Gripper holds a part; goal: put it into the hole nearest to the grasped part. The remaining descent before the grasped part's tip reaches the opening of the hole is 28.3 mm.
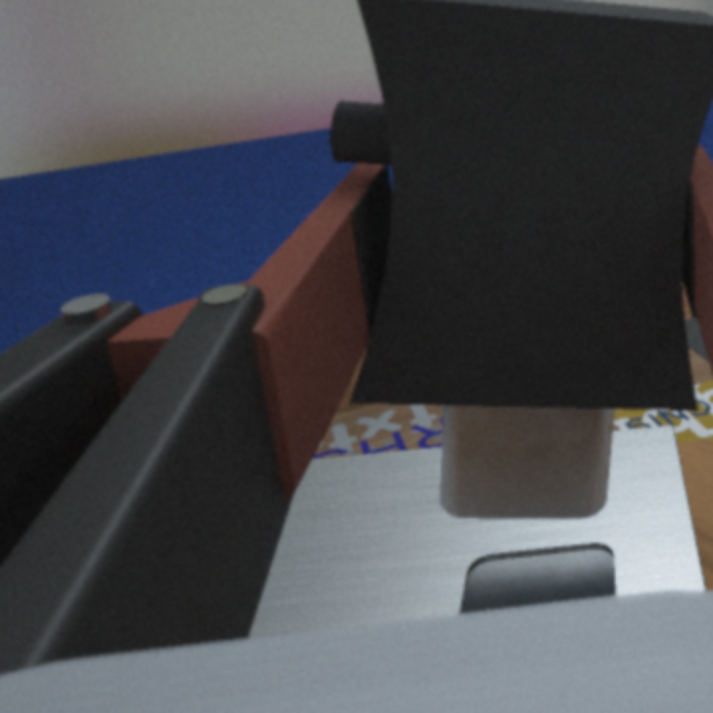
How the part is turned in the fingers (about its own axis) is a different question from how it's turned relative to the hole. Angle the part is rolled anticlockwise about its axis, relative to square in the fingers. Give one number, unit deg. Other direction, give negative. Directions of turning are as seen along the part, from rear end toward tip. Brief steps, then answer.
Across its tip, its midline runs from (452, 470) to (601, 472)
Square in the fingers, that would run from (452, 470) to (601, 472)
So it's rolled about 0°
Final answer: 0
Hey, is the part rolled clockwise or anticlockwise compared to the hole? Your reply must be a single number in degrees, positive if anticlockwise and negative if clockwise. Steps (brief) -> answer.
Across its tip, its midline runs from (452, 470) to (601, 472)
Matched to the hole, that would run from (452, 470) to (601, 472)
So it's rolled about 0°
Final answer: 0
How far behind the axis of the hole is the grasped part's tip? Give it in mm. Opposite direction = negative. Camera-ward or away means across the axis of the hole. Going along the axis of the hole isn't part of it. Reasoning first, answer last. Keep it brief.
Tip at (527, 471), hole at (538, 600)
Gap along the axis ≈ 28.3 mm
Pushed straight in, it lands at (537, 593)
Its miss has a component of 7.8 px away from the viewer
Scale that way ≈ 3.54 px/mm
Offset = 7.8 / 3.54 = 2.2 mm
Final answer: 2.2
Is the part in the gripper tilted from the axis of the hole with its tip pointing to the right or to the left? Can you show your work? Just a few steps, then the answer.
Tip at (527, 471)
50 mm back along its center line: (543, 231)
If it were straight, that would be at (509, 231)
The difference has a component of 33.7 px to the right
At about 5.49 px/mm, that's 33.7 / 5.49 = 6.1 mm
Its rear end leans asin(6.1 / 50) = 7° that way, so its tip points to the left
Final answer: Left
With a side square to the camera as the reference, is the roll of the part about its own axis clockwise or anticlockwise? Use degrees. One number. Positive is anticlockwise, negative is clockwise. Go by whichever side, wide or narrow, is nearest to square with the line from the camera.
-1
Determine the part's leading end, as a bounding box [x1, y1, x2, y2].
[440, 429, 603, 519]
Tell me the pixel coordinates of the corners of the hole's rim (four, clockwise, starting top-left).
(469, 555), (613, 540), (620, 653), (447, 675)
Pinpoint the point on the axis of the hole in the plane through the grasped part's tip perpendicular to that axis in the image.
(529, 477)
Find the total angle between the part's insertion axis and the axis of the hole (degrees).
7°
